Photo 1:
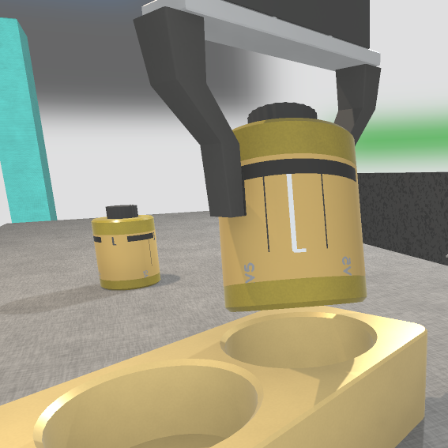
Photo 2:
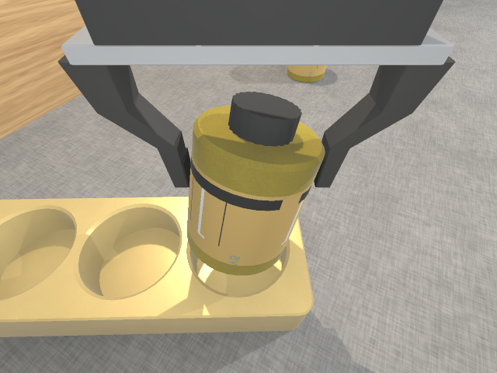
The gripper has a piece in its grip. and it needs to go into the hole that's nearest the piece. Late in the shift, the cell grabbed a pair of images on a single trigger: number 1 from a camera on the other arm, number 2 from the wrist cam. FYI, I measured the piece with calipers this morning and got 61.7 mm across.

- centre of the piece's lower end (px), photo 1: x=296, y=306
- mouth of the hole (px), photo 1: x=298, y=335
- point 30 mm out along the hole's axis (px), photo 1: x=296, y=269
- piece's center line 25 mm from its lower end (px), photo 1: x=292, y=249
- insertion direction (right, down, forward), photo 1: [0.03, 0.97, 0.24]
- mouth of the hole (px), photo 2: x=238, y=243
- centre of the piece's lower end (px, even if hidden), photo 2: x=236, y=233
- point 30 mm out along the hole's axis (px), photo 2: x=237, y=219
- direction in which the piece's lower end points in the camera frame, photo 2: [-0.18, 0.78, 0.59]
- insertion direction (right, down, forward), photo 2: [0.00, 0.65, 0.76]
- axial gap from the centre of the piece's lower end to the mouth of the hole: 0.014 m
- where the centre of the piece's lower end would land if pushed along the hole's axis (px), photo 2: x=236, y=243
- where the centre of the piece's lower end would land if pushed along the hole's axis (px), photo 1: x=297, y=336
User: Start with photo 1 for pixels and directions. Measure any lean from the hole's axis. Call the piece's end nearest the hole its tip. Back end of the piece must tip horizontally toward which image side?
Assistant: Right
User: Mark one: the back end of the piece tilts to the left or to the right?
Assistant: left
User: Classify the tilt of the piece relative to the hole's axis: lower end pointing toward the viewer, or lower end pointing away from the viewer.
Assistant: toward
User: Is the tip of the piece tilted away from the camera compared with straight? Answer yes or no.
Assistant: no
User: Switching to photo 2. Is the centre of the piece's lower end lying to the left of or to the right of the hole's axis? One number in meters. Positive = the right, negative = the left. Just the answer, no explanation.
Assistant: -0.001
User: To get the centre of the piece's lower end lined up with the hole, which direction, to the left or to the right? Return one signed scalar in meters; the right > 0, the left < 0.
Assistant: +0.001
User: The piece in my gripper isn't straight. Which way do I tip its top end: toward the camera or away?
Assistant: Toward the camera.
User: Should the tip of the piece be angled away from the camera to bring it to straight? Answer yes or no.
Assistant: yes
